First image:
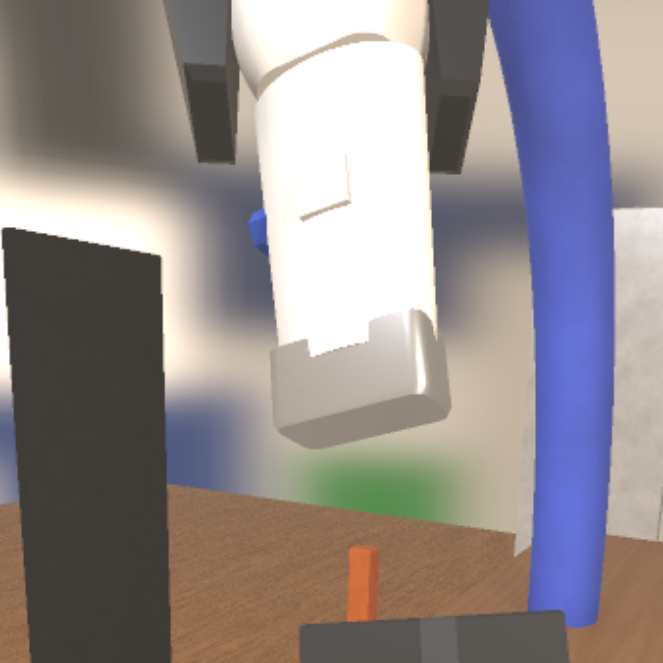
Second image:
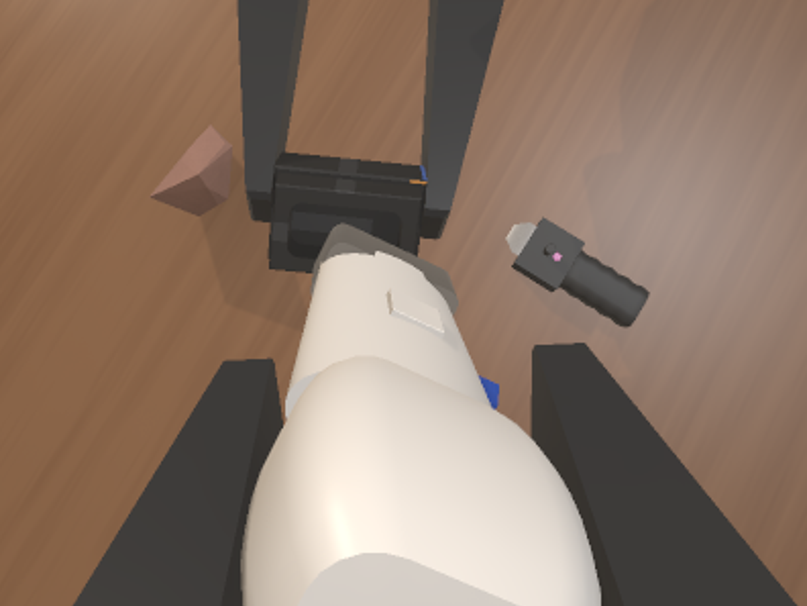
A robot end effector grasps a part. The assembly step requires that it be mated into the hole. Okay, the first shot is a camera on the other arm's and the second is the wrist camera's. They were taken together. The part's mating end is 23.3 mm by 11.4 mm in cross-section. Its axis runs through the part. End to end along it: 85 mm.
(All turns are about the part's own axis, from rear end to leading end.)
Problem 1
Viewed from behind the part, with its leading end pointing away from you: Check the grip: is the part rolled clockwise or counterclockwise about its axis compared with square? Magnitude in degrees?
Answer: clockwise, 30°
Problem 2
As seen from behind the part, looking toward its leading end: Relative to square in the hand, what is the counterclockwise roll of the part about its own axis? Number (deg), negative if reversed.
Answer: -30
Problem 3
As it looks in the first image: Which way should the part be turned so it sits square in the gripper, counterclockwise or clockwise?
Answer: clockwise
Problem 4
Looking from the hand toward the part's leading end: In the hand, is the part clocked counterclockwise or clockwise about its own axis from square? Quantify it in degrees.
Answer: clockwise, 30°
